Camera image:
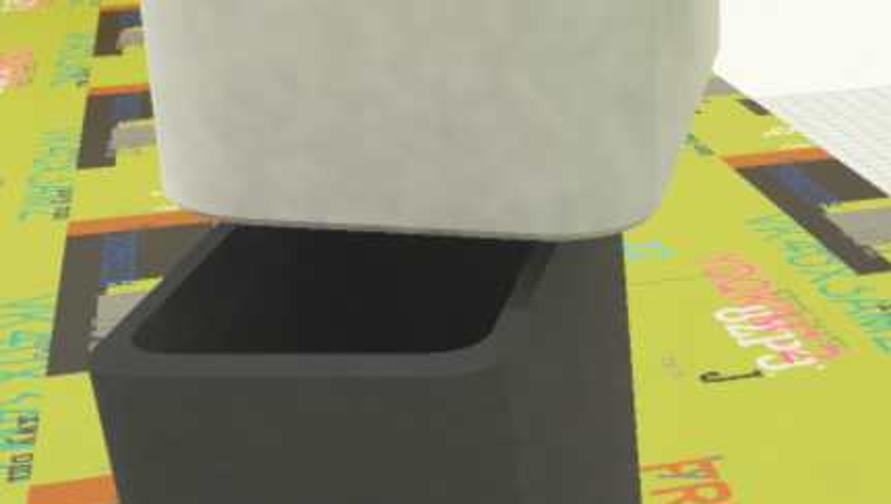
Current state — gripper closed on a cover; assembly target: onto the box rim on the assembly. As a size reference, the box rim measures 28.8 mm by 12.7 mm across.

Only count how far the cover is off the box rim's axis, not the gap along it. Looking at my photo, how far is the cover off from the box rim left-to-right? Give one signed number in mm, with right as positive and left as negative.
+3.9 mm
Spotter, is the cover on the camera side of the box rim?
No
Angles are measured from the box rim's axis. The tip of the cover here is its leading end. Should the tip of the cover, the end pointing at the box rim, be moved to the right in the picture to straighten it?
Yes
